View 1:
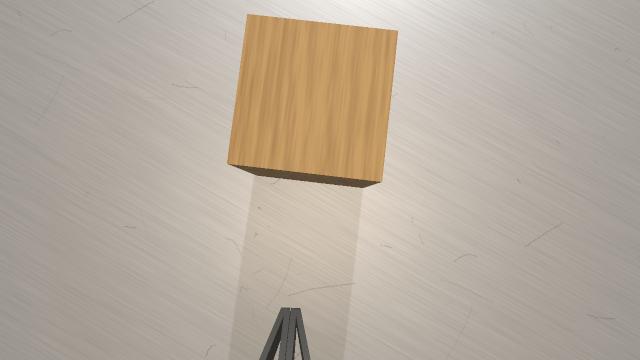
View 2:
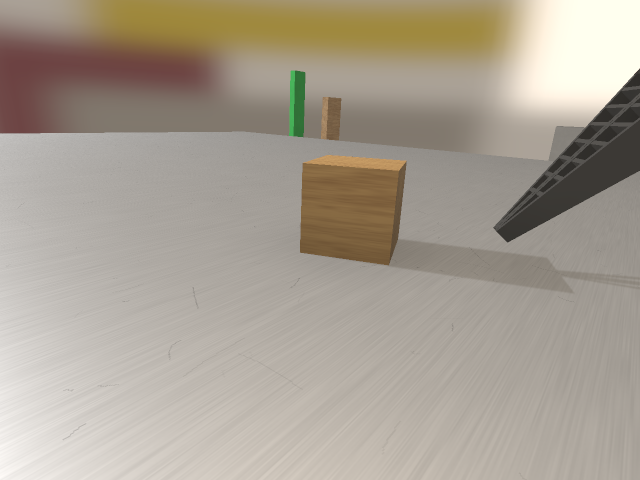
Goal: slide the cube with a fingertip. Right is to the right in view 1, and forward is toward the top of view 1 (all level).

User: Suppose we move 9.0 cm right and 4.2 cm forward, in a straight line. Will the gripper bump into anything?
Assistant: No

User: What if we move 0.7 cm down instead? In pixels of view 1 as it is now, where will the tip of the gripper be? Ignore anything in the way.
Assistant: (292, 308)
